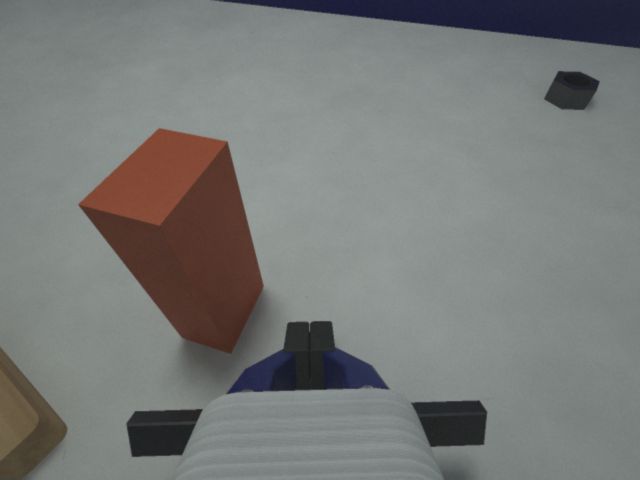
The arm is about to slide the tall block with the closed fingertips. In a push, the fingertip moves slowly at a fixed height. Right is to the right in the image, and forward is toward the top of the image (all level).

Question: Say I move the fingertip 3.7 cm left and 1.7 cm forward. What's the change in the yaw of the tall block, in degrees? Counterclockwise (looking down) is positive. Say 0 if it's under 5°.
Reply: 0

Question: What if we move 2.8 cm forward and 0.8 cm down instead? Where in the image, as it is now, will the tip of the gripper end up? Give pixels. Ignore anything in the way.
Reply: (311, 294)

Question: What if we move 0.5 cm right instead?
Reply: (321, 339)
